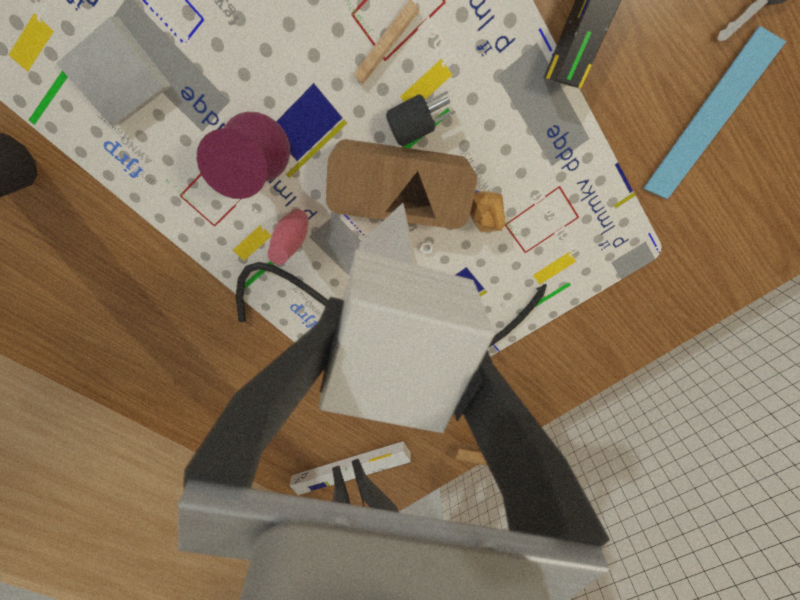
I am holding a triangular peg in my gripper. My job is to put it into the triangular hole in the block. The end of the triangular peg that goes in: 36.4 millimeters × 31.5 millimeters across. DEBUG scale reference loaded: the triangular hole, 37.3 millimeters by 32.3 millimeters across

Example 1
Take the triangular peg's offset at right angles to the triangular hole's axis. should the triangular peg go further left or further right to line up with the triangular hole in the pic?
further right

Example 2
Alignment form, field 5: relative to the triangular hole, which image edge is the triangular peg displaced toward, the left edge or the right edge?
Left edge

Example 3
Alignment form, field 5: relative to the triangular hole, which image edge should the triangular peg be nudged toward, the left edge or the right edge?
Right edge

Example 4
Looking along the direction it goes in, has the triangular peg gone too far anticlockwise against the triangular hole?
No

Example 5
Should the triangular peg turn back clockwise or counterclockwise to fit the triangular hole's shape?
counterclockwise

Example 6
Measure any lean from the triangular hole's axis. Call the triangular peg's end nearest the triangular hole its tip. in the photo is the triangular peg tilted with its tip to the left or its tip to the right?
left

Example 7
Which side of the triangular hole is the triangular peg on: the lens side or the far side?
the far side
